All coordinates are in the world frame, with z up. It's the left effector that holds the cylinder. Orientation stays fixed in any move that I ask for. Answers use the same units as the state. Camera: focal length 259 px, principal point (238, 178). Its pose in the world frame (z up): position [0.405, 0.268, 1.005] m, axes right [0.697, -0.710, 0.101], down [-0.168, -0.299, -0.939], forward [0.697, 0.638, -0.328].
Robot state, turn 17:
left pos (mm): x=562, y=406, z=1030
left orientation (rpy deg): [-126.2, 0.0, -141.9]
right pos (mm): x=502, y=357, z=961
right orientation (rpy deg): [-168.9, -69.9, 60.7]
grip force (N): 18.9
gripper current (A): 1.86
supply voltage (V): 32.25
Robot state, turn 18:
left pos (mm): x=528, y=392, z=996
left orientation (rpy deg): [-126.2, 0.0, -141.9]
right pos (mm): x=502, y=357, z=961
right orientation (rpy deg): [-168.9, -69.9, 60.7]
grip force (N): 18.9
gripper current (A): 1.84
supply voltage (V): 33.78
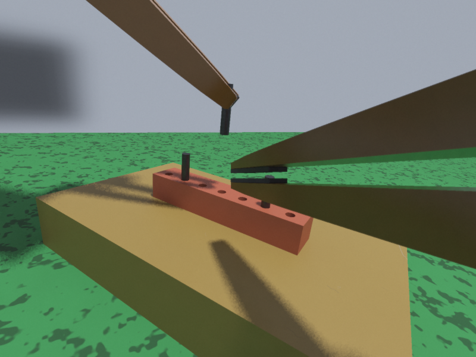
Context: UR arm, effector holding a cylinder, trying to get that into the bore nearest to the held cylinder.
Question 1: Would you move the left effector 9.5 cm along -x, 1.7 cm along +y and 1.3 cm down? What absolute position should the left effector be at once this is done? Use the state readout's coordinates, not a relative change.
x=433, y=409, z=983
